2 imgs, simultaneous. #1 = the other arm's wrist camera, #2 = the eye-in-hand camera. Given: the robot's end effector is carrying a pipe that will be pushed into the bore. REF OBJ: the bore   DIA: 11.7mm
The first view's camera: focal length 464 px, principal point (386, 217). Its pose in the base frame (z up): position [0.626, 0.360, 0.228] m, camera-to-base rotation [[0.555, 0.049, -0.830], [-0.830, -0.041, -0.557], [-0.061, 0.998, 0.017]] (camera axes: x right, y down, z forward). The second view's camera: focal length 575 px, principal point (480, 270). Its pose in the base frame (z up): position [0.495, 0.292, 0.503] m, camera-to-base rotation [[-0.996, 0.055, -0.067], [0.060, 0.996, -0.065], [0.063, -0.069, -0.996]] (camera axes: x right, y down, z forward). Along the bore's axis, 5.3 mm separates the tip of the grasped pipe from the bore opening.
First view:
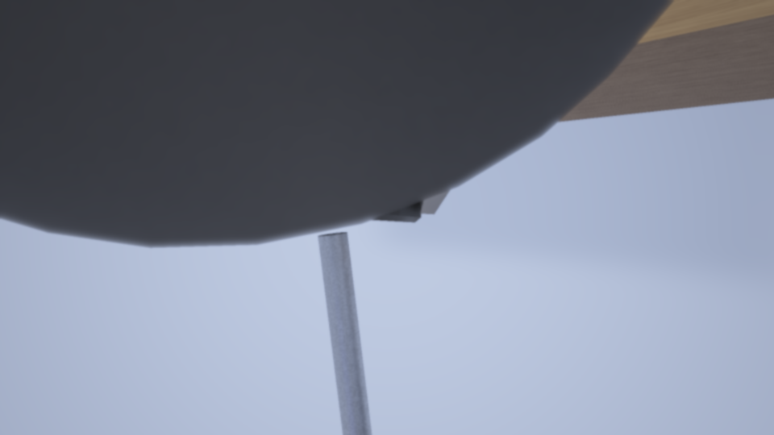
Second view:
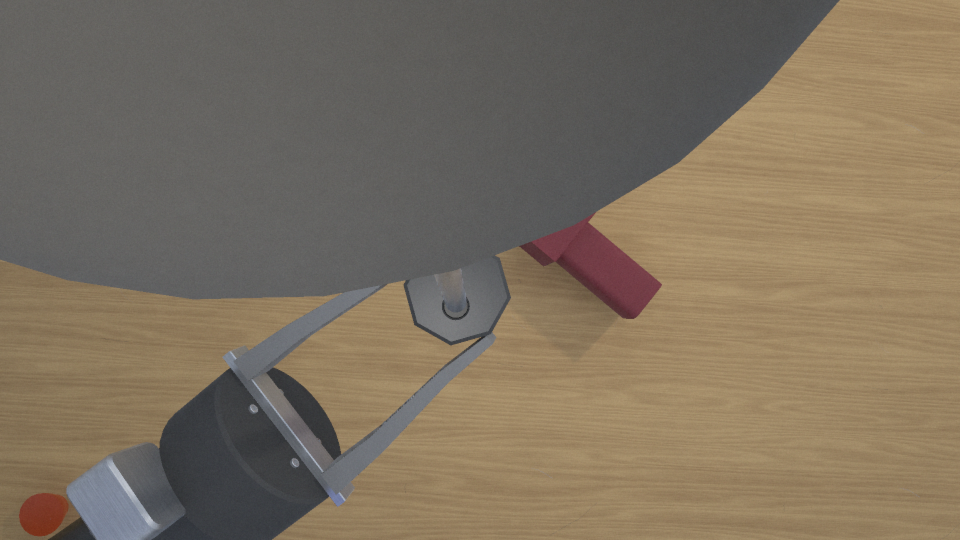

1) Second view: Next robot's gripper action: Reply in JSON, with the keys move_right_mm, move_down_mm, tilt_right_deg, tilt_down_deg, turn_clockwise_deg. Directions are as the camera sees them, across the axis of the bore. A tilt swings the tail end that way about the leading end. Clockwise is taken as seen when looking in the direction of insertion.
{"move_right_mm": -0.1, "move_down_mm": 2.0, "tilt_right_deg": 3, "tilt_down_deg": 10, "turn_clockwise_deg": 0}
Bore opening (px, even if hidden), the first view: (328, 217)
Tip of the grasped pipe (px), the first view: (332, 234)
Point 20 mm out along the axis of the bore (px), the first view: (324, 278)
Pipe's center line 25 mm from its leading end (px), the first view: (341, 307)
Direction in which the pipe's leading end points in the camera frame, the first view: [-0.12, -0.99, -0.06]
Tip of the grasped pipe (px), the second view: (456, 301)
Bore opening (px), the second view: (455, 306)
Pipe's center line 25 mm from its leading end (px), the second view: (452, 291)
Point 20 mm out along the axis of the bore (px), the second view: (455, 306)
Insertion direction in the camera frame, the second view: [-0.04, 0.06, 1.00]
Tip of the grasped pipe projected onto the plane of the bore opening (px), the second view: (456, 301)
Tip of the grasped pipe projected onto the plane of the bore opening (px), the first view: (333, 218)

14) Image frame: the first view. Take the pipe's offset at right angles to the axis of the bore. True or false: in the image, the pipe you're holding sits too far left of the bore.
False
